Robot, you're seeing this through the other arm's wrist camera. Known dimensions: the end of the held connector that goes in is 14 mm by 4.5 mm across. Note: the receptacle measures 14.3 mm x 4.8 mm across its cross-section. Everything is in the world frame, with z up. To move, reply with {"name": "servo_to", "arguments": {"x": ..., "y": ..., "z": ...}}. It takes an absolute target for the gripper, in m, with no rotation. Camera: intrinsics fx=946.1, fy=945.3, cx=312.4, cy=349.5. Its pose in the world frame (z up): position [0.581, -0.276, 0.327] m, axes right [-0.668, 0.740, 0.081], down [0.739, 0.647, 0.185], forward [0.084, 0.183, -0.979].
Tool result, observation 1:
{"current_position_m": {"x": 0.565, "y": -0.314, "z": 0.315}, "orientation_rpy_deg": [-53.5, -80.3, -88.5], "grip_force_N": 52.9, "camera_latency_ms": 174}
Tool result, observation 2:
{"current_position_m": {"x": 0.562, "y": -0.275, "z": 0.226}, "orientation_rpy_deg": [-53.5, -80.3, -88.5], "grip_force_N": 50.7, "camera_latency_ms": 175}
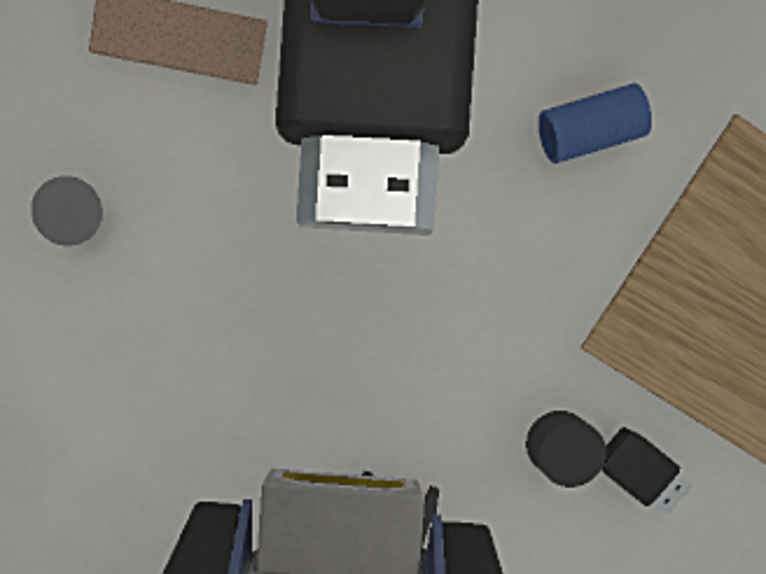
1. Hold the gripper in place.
{"name": "servo_to", "arguments": {"x": 0.562, "y": -0.275, "z": 0.226}}
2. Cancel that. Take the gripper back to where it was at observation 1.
{"name": "servo_to", "arguments": {"x": 0.565, "y": -0.314, "z": 0.315}}
